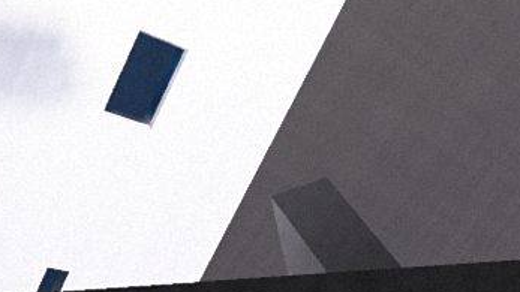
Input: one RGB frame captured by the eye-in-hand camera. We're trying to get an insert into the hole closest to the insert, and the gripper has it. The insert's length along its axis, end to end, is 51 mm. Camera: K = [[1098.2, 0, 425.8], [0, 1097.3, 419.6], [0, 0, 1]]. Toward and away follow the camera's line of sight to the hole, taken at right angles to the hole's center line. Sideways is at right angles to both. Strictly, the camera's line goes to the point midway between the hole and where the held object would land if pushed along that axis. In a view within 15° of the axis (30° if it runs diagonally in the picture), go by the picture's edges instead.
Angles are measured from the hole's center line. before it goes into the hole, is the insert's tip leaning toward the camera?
no
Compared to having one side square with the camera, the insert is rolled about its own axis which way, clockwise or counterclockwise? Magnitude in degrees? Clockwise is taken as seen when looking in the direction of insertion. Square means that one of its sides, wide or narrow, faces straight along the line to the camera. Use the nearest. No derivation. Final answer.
Clockwise, 22 deg
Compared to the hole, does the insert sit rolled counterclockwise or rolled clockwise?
Counterclockwise
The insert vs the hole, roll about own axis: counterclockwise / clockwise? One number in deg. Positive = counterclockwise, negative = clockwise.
+41
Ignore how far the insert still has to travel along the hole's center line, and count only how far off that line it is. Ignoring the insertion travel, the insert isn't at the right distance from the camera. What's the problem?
It's too far from the camera.
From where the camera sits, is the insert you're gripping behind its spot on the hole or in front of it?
Behind
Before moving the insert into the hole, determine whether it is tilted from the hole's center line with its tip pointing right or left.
Right
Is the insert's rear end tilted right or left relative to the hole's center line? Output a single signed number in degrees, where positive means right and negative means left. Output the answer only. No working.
-5
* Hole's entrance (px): (145, 81)
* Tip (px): (305, 226)
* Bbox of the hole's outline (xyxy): [104, 32, 186, 126]
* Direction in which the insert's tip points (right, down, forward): [-0.45, -0.61, 0.66]
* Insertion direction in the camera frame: [-0.57, -0.62, 0.55]
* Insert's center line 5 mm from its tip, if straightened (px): (329, 250)
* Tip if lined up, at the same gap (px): (288, 230)
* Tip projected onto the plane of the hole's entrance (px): (161, 78)
